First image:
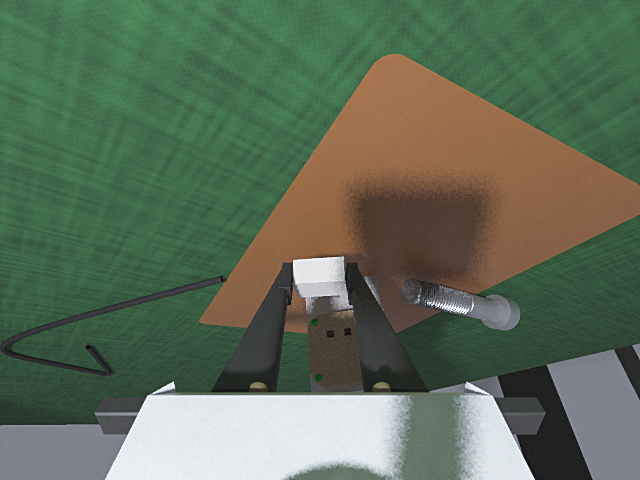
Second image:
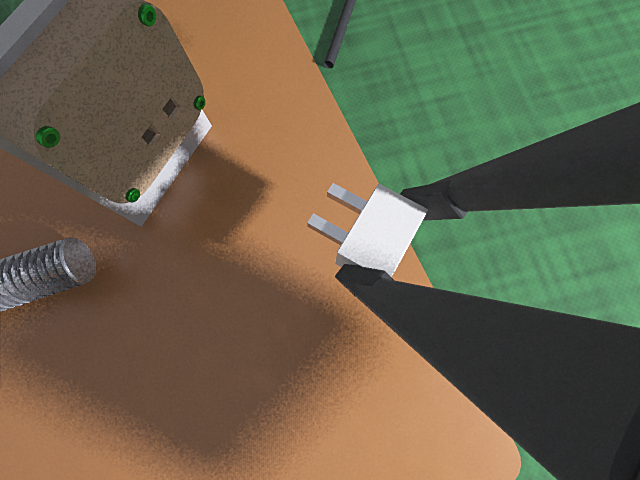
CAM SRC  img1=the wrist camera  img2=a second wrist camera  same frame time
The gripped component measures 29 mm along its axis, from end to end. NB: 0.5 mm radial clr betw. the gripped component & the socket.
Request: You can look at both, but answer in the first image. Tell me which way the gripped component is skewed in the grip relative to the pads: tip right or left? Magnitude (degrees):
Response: right, 8°

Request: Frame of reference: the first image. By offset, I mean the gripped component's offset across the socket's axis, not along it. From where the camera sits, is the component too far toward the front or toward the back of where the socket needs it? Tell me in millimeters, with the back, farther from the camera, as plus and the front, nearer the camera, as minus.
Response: +2 mm

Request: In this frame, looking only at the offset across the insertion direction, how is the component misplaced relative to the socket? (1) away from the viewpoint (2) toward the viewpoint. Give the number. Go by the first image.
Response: 1

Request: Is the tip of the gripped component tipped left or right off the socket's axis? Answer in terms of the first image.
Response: left

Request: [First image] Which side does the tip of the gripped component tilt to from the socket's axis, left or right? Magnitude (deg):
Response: left, 2°

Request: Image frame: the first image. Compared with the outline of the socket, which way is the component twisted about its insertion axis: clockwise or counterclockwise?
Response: It's twisted clockwise.

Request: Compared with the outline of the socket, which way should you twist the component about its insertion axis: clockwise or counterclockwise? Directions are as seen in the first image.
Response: Twist it counterclockwise.
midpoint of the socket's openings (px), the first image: (338, 332)
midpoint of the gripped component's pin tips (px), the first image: (325, 295)
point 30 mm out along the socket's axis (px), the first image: (333, 318)
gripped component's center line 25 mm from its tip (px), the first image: (319, 273)
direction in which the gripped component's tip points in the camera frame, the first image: [0.13, 0.54, 0.83]
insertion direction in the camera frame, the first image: [0.16, 0.52, 0.84]
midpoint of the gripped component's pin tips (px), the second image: (320, 204)
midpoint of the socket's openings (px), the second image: (160, 122)
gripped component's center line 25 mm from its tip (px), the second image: (391, 243)
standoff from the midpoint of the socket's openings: 61 mm
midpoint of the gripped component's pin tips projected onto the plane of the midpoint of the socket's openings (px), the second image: (164, 126)
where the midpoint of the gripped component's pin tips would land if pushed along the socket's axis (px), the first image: (338, 329)

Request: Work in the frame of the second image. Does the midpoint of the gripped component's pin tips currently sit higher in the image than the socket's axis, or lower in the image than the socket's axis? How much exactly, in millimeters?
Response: lower, 1 mm

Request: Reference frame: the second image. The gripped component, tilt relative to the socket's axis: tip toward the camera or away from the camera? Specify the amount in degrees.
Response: toward, 1°
